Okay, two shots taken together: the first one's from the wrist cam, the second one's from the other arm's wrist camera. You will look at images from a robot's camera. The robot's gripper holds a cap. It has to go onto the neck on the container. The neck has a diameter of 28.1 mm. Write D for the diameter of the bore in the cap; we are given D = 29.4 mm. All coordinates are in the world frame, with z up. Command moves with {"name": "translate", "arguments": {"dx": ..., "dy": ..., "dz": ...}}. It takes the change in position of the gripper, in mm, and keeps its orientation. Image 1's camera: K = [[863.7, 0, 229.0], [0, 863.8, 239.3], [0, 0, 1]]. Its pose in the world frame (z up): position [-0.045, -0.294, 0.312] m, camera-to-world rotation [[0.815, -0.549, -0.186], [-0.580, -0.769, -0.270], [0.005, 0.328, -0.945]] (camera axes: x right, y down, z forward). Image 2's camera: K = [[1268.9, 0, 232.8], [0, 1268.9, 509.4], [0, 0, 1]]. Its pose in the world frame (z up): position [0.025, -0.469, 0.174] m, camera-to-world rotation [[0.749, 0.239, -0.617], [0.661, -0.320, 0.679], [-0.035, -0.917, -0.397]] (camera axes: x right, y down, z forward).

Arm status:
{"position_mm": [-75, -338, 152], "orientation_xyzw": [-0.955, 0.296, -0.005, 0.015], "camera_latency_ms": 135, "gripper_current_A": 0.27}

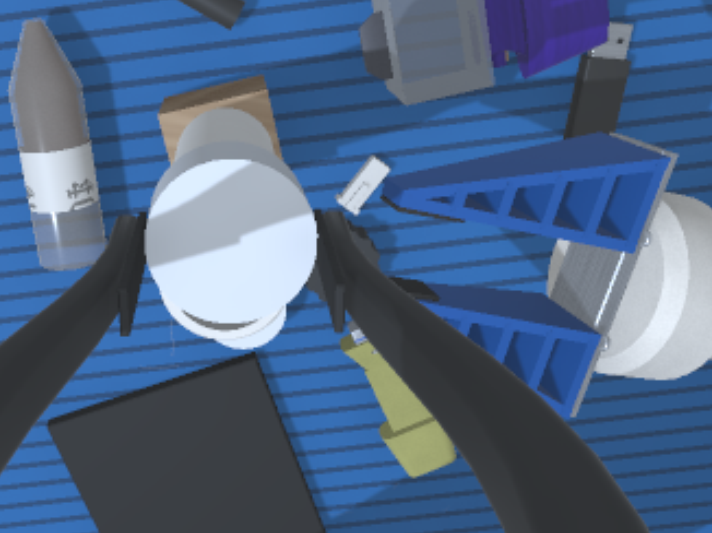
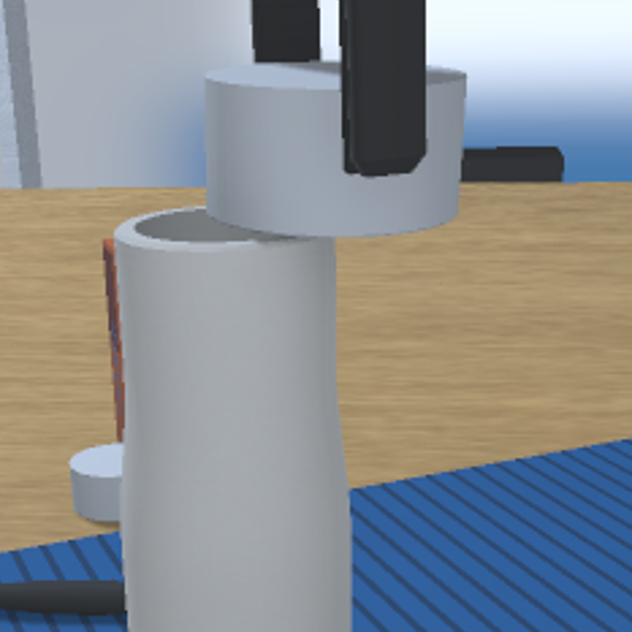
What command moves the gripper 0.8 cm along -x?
{"name": "translate", "arguments": {"dx": -8, "dy": 0, "dz": 0}}

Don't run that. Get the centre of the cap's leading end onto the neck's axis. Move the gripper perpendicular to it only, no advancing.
{"name": "translate", "arguments": {"dx": -9, "dy": -11, "dz": 0}}
